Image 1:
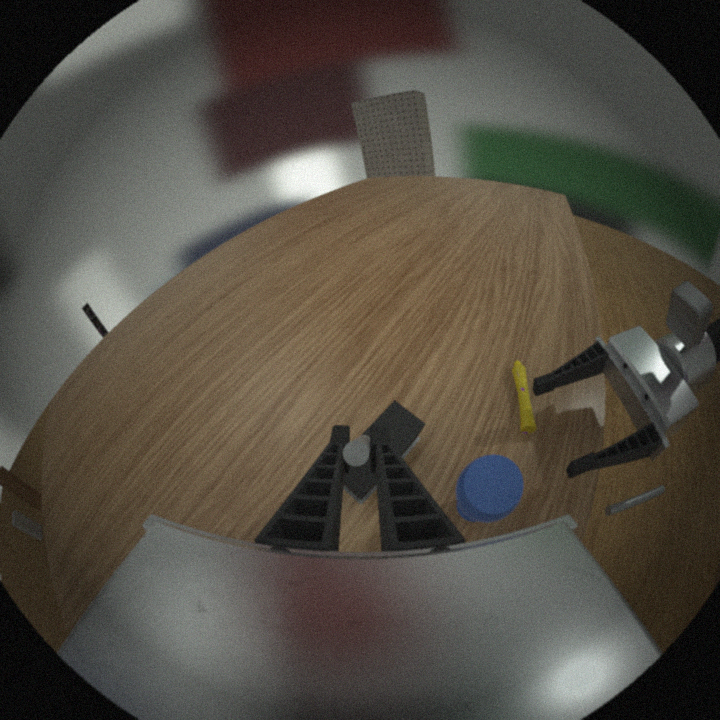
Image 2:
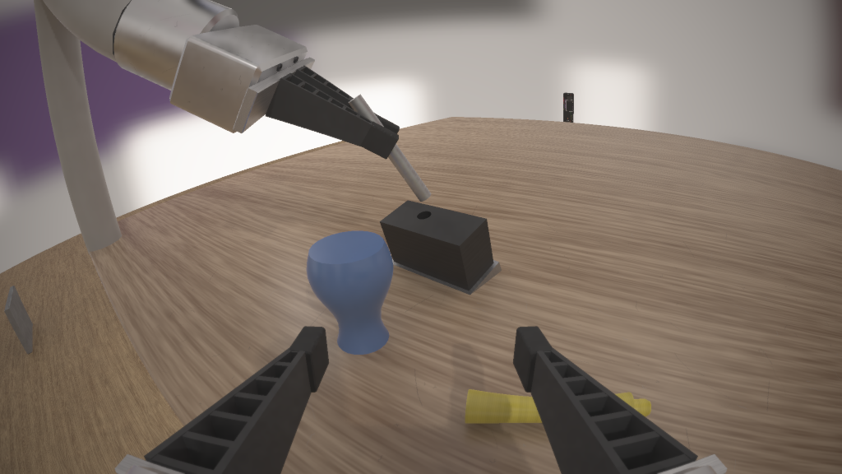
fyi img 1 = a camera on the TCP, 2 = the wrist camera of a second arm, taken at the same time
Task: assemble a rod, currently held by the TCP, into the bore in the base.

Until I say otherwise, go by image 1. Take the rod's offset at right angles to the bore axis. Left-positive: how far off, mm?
3.1 mm
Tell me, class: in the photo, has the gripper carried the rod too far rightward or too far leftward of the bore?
It has carried it too far leftward.
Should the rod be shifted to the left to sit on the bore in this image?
No
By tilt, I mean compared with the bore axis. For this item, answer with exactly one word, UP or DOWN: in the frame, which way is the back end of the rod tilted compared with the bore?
DOWN
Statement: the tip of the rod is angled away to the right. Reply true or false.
true
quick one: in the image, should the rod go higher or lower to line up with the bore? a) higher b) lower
b
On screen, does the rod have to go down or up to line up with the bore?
Down
